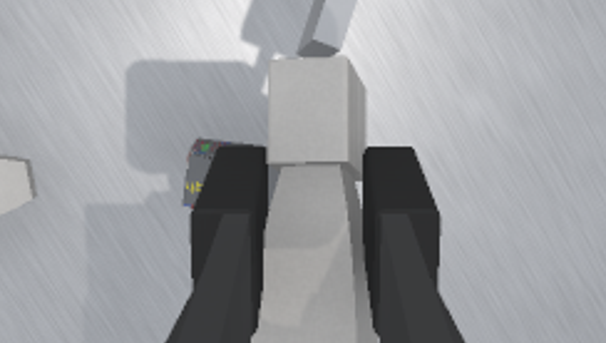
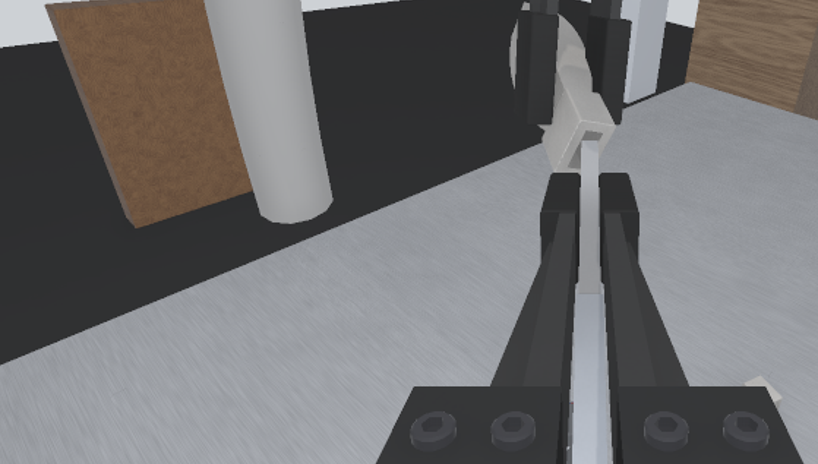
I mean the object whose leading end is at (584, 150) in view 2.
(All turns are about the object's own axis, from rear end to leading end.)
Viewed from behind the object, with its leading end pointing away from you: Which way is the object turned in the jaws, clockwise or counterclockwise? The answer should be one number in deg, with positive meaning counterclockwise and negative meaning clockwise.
11

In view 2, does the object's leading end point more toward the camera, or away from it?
toward
